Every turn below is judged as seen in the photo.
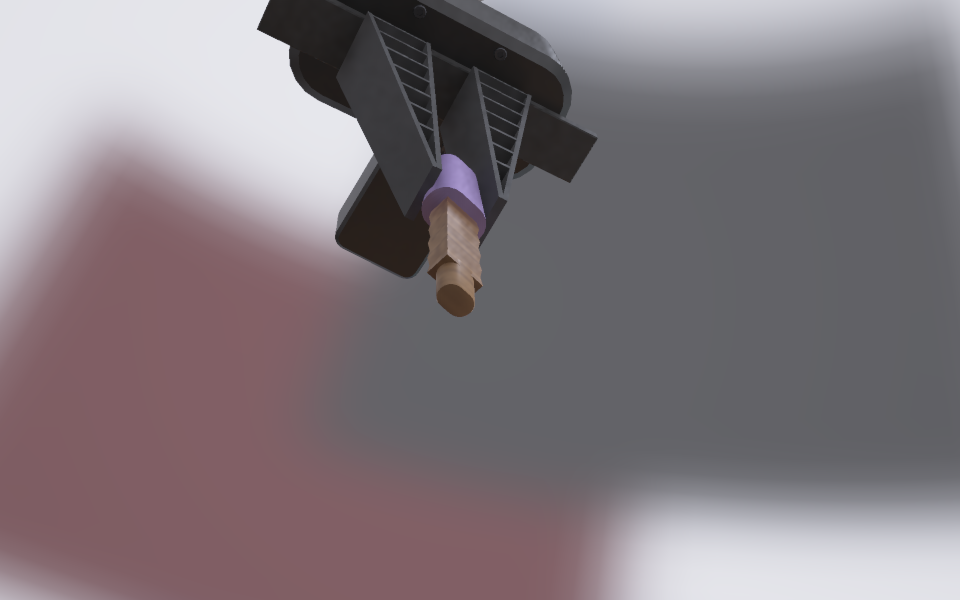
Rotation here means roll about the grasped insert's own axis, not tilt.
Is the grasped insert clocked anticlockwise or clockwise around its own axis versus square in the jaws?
clockwise
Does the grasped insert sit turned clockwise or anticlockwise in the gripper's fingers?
clockwise
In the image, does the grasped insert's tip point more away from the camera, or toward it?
toward
